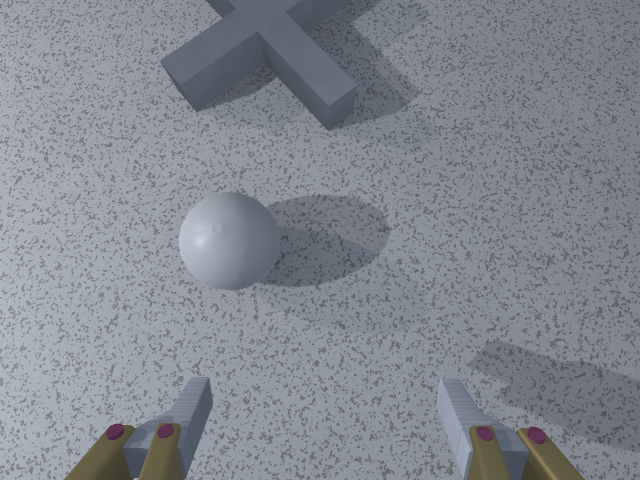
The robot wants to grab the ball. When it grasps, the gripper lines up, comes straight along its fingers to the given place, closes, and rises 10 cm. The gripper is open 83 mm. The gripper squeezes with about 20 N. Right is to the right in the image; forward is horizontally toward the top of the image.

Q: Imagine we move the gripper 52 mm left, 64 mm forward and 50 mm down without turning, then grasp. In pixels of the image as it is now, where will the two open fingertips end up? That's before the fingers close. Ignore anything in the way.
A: (150, 247) and (303, 247)

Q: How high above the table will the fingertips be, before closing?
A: 32 mm

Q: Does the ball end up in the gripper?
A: Yes
